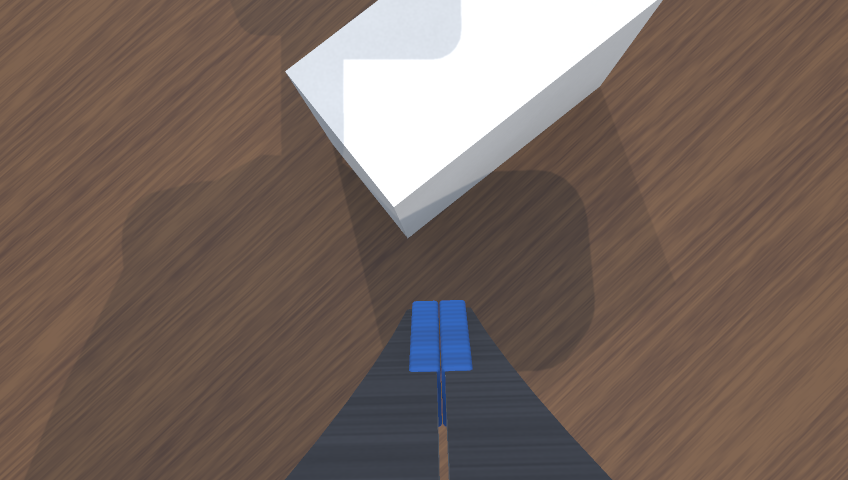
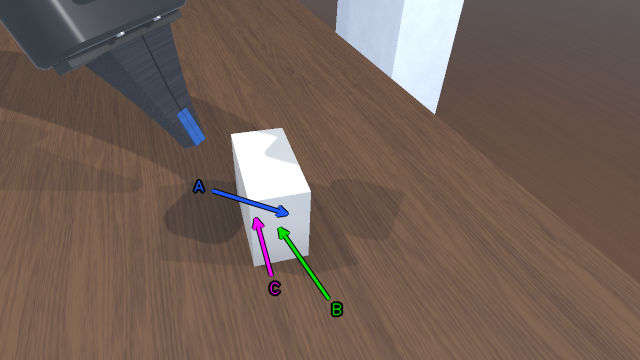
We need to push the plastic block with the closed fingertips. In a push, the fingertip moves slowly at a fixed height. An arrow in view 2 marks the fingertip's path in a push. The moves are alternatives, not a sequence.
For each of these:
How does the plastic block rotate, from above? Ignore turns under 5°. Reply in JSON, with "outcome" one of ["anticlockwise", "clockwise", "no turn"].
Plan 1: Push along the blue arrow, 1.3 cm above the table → {"outcome": "clockwise"}
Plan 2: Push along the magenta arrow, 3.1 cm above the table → {"outcome": "clockwise"}
